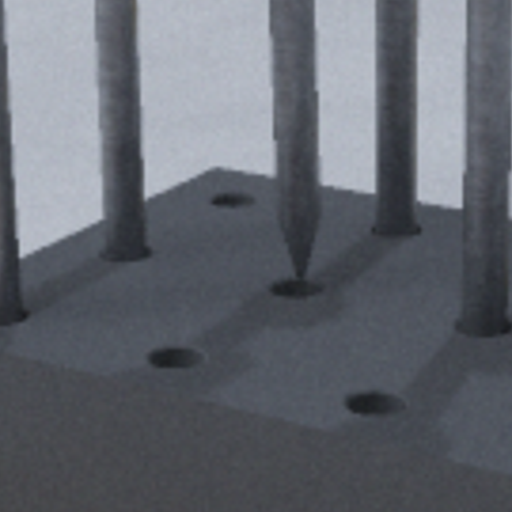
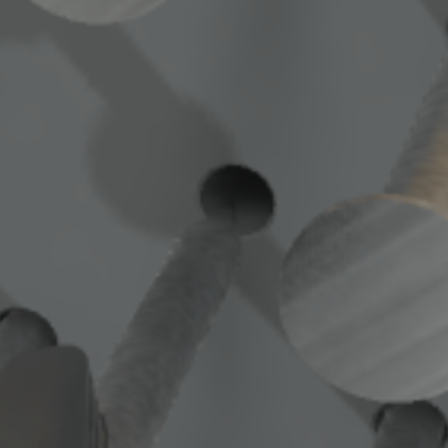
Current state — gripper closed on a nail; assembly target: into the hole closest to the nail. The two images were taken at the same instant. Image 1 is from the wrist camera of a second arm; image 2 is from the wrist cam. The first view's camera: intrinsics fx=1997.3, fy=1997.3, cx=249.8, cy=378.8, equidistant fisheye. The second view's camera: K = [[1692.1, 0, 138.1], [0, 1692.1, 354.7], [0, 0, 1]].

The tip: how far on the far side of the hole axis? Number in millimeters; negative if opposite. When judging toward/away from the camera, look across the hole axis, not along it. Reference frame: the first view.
-0.1
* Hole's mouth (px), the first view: (295, 287)
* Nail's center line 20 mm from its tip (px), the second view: (179, 308)
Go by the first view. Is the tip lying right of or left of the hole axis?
Right
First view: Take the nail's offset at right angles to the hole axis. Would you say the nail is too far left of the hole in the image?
No
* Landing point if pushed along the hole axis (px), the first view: (301, 287)
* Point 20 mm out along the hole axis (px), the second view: (176, 295)
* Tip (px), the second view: (229, 213)
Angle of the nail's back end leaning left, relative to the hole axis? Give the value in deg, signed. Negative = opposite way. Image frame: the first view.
1
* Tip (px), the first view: (300, 279)
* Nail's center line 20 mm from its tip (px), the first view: (296, 130)
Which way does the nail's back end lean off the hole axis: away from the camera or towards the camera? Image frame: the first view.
Away
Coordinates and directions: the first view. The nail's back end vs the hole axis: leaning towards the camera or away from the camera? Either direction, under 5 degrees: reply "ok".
ok
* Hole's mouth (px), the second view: (235, 202)
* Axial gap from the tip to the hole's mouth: 1.1 mm
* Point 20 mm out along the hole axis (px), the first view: (294, 140)
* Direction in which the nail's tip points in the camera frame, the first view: [0.04, 0.93, 0.35]
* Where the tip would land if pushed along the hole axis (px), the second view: (232, 208)
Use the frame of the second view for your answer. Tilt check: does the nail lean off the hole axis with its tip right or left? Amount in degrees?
2 degrees left
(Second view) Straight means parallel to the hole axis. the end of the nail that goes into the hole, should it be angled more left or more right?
right
